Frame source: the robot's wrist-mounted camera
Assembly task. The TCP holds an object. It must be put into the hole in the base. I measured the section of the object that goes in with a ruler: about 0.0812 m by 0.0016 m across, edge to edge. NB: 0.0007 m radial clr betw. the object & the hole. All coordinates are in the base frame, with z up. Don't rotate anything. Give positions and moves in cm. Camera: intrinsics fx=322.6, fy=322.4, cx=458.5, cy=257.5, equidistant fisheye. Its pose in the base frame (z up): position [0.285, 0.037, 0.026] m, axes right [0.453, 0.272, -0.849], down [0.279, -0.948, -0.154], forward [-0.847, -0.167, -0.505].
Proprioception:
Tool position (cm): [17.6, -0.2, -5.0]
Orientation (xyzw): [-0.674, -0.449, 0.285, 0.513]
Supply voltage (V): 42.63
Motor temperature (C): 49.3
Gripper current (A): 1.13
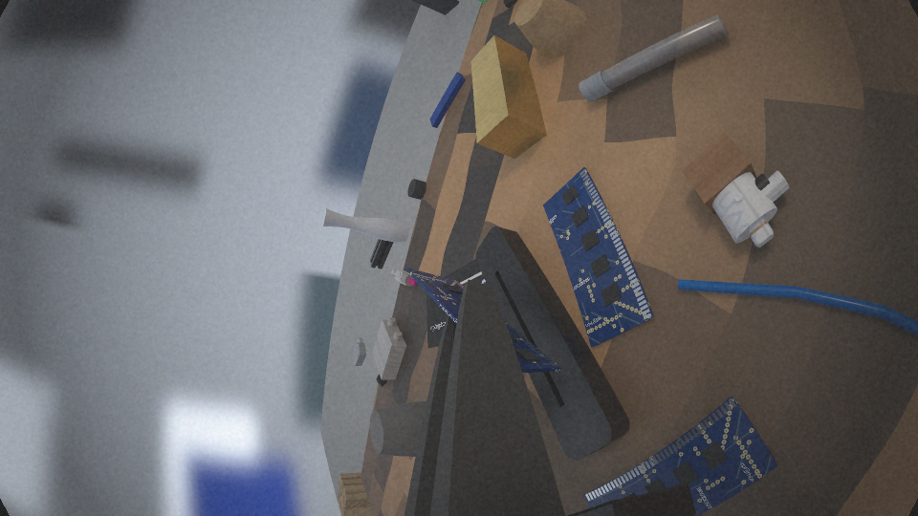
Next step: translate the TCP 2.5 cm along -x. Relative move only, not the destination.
[-2.5, 0.0, 0.0]
